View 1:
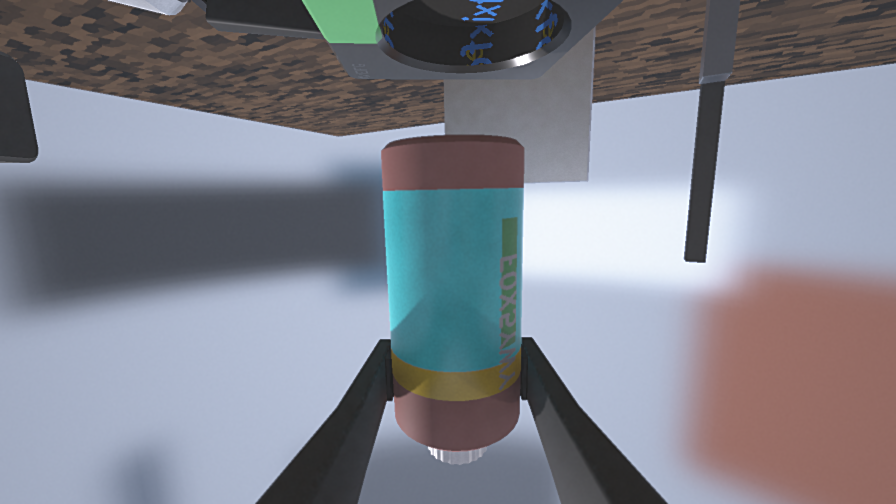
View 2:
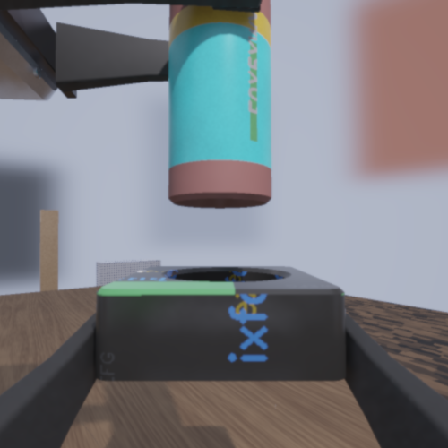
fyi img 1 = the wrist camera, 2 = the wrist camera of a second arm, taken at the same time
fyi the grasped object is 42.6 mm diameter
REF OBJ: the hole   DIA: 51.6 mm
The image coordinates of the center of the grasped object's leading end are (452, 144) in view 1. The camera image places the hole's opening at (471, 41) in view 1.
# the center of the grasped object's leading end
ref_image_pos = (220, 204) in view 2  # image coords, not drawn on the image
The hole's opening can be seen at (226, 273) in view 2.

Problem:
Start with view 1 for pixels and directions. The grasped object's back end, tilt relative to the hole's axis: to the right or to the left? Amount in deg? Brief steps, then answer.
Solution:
Leading end at (452, 144)
50 mm back along its center line: (455, 303)
If it were straight, that would be at (455, 303)
The difference has a component of 0.0 px to the right
At about 3.06 px/mm, that's 0.0 / 3.06 = 0.0 mm
Its back end leans asin(0.0 / 50) = 0° that way
Final answer: 0°

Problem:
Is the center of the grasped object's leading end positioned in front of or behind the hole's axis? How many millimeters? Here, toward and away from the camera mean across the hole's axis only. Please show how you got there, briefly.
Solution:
View 1: leading end at (452, 144), hole at (471, 41)
View 2: leading end at (220, 204), hole at (226, 273)
Let g be the gap along the axis, d the offset away from view 1's camera, and s the offset to the right in view 1
s ≈ -6.1 mm
In view 1 it looks 26.1 mm out along the axis: 0.93 g + 0.36 d + 0.01 s = 26.1
In view 2 it looks -2.5 mm across the axis (right is positive): 0.99 d - 0.15 s = -2.5
Solving: g = 29.5 mm, d = -3.4 mm
Final answer: in front, 3.4 mm
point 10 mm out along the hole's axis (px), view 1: (471, 78)
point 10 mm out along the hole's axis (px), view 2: (226, 250)
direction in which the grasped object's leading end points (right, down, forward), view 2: [0.00, 1.00, -0.03]
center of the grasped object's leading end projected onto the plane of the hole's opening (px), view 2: (220, 274)
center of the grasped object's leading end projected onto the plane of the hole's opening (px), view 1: (450, 37)
